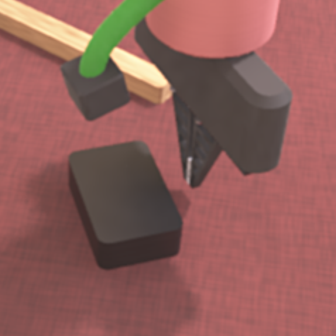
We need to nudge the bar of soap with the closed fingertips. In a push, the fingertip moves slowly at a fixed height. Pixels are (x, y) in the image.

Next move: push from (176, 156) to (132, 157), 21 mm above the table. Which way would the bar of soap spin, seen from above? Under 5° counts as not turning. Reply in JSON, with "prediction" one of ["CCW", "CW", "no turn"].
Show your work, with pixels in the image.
In the image, it goes mostly left.
The center of mass is at (123, 202). Projected to the push's height, it's at (123, 193).
The push's line passes above the center of mass.
Pushing left, above the center of mass, turns it counterclockwise.
Answer: {"prediction": "CCW"}
